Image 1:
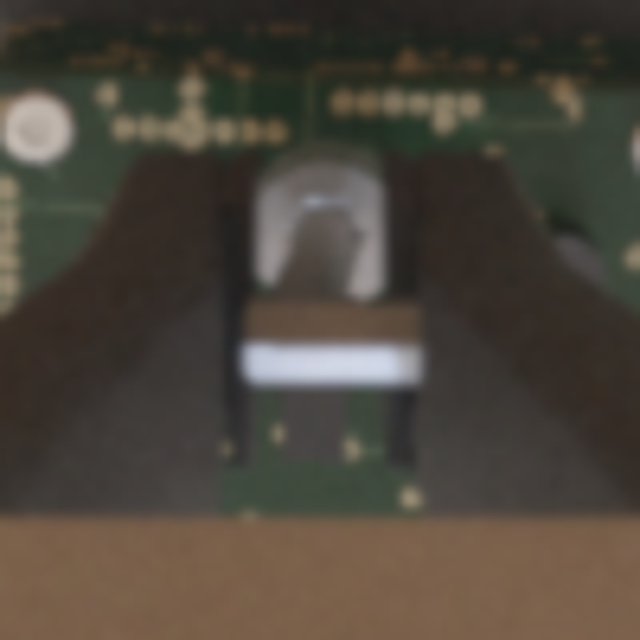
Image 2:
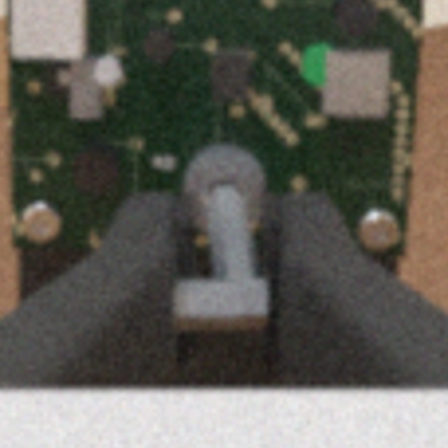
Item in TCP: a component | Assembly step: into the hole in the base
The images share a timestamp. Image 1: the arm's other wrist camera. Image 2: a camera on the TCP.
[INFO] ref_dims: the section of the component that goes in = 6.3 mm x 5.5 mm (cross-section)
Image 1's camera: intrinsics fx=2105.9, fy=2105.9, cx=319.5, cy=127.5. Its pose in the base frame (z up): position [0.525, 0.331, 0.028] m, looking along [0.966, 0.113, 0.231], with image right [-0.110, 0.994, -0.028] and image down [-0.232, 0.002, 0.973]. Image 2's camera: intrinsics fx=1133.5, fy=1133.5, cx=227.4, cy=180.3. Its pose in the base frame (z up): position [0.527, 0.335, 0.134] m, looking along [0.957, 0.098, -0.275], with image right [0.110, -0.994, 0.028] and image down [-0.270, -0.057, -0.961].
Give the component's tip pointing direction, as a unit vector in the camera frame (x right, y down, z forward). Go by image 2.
[-0.06, -0.37, 0.93]
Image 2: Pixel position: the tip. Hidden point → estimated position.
[225, 201]
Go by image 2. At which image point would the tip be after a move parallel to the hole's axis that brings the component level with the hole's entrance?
[225, 197]
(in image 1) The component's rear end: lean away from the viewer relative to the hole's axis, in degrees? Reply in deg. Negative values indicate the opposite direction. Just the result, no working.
-5.6
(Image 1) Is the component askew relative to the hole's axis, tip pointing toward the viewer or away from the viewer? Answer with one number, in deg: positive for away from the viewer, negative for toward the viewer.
+5.6
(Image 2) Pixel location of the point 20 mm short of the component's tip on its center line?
[233, 254]
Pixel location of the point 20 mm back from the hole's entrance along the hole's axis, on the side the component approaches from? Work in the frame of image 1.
[323, 307]
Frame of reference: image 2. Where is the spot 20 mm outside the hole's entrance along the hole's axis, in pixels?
[226, 237]
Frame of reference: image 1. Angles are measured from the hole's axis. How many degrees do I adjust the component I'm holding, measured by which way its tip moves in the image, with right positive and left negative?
-3.2°
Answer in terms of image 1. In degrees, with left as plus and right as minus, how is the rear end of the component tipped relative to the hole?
+3.2°
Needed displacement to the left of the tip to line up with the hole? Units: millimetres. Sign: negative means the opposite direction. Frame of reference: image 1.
0.0
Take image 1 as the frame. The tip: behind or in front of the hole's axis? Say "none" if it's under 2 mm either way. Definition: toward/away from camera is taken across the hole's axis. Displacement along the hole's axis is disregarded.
none
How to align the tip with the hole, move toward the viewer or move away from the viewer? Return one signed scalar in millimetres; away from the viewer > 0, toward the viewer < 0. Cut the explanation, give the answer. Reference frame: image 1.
0.0
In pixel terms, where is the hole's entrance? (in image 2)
[224, 197]
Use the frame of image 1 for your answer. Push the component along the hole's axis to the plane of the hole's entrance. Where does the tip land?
[325, 237]
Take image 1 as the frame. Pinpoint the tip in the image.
[325, 244]
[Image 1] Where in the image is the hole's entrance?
[325, 237]
